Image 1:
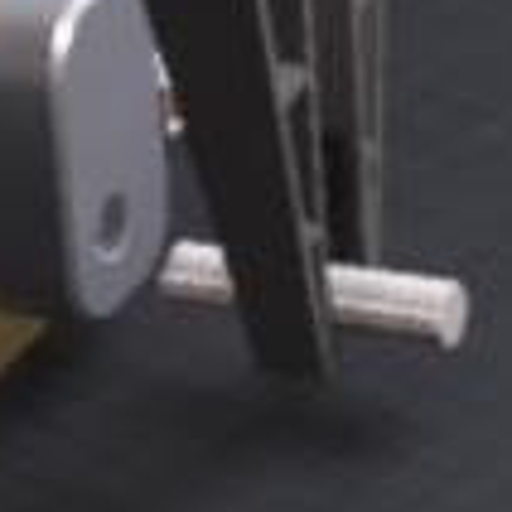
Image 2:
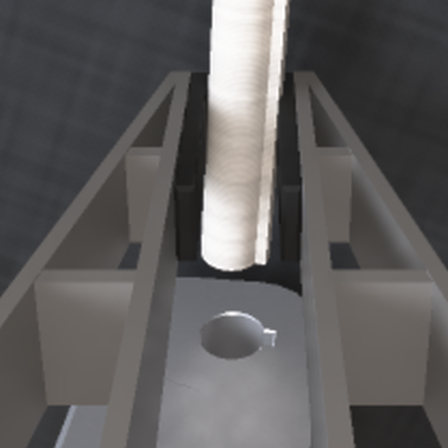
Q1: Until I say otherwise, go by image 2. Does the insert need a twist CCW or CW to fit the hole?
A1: It needs a 10° twist CCW.

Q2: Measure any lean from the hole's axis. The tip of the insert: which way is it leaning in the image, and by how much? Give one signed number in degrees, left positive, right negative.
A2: 3°

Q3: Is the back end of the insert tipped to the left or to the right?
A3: right

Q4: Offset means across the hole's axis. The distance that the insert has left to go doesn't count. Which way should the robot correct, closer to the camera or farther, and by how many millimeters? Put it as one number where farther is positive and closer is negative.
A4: -6.4 mm
